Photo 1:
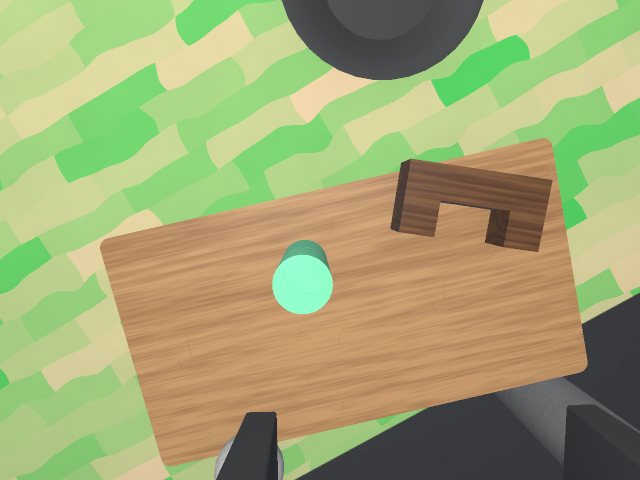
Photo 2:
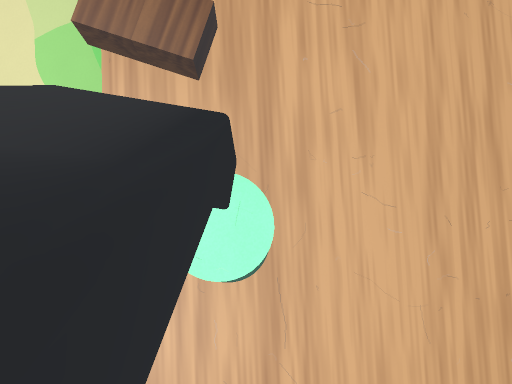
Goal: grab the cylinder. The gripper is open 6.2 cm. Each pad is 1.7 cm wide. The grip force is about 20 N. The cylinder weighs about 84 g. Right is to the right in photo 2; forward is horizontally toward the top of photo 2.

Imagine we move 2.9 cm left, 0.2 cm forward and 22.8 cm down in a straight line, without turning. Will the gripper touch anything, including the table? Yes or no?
Yes
